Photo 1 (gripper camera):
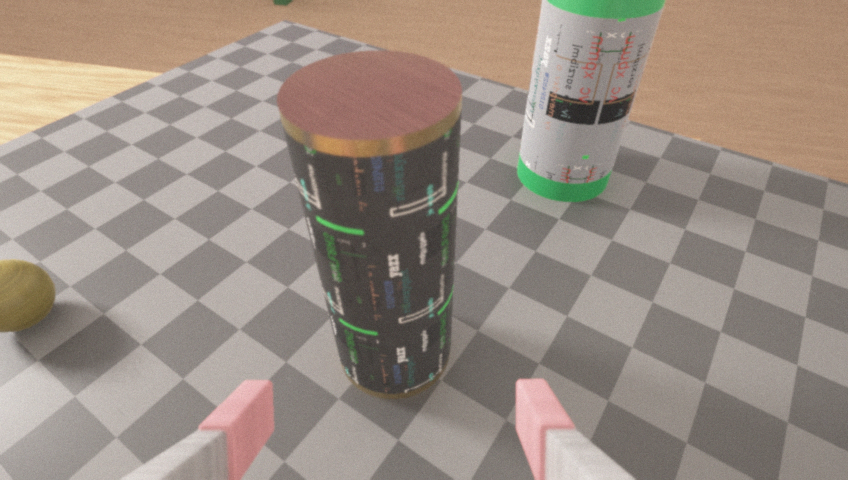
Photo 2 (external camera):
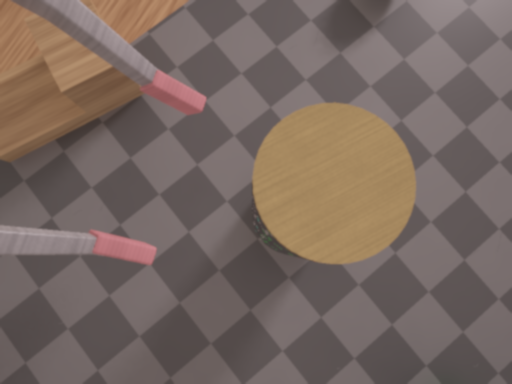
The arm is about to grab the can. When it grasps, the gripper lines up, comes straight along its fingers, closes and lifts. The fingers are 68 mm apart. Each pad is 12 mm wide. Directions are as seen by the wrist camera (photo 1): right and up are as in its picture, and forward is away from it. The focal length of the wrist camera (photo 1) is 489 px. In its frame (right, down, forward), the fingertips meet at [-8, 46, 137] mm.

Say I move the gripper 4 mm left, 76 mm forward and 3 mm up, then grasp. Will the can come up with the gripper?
Yes.

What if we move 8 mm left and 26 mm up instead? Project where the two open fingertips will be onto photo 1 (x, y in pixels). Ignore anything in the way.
[243, 312] and [486, 310]

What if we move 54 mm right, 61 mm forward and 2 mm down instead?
[451, 359] and [619, 358]
